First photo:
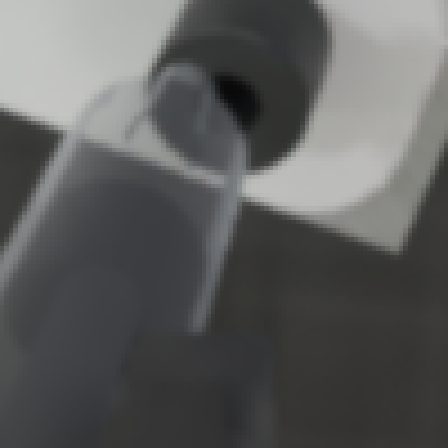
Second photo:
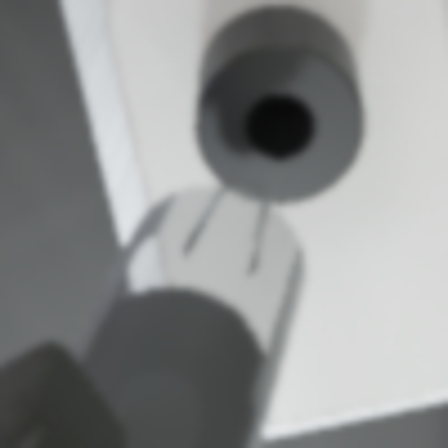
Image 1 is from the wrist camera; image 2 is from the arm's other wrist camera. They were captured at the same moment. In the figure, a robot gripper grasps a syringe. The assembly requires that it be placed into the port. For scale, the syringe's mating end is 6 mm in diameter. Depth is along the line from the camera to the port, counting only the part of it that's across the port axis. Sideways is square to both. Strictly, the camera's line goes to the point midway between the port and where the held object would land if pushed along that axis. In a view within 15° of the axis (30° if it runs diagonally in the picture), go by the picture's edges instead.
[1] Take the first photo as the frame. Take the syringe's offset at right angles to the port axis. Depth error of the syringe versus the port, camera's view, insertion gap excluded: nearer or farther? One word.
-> nearer
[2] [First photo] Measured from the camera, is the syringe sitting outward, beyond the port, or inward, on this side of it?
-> Inward
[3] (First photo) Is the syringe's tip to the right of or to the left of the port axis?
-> Left
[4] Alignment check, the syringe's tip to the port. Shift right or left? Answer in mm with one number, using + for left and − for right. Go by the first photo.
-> -4
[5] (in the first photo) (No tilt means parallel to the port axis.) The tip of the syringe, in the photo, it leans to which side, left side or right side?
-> left
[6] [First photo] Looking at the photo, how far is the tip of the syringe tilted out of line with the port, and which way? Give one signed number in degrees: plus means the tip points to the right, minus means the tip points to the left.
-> -2°
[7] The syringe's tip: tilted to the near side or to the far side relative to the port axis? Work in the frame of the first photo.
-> Far side
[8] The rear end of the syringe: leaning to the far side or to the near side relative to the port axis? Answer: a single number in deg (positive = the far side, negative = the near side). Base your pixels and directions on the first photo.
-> -8
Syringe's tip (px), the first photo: [185, 89]
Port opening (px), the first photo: [226, 105]
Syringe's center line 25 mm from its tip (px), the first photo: [135, 213]
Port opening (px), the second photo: [280, 126]
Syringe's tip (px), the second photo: [242, 201]
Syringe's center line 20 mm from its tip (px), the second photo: [205, 294]
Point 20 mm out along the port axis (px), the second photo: [284, 210]
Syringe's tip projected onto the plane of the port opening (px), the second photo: [243, 173]
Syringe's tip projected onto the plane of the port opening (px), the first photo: [202, 53]
